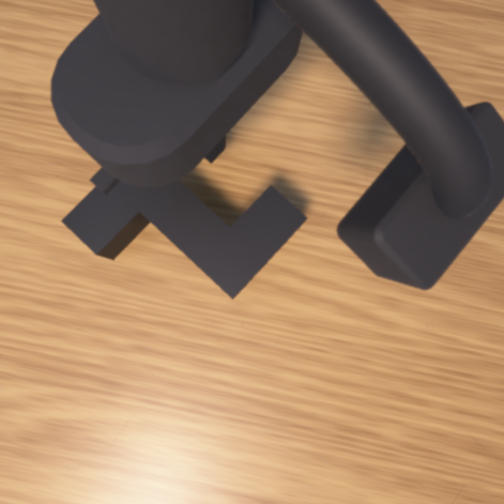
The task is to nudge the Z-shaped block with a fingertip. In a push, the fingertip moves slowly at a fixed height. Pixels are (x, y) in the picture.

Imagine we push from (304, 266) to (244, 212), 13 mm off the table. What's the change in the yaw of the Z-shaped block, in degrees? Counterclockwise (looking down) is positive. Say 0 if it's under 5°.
14
